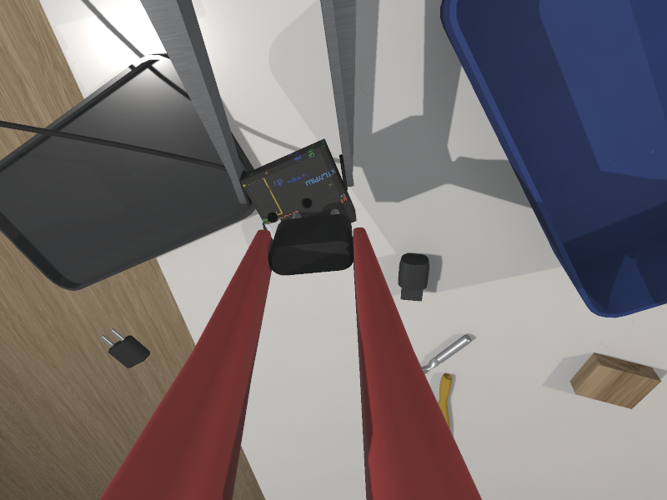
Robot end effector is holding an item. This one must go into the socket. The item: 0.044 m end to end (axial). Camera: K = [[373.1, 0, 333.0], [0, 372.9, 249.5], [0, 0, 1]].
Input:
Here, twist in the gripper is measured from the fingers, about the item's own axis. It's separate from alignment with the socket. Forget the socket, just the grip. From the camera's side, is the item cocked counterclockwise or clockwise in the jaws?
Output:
counterclockwise
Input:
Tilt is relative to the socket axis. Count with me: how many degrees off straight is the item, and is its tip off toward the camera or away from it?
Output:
2 degrees, toward the camera.
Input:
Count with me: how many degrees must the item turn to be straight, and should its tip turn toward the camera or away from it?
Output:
2 degrees, away from the camera.
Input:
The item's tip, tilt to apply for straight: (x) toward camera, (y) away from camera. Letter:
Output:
y
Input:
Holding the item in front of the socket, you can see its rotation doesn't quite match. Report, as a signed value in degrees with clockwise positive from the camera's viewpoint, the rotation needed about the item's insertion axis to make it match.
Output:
-17 degrees
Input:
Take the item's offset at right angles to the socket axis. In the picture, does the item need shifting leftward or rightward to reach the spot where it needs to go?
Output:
It needs shifting leftward.
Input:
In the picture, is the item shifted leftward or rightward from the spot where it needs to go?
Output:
It's shifted rightward.
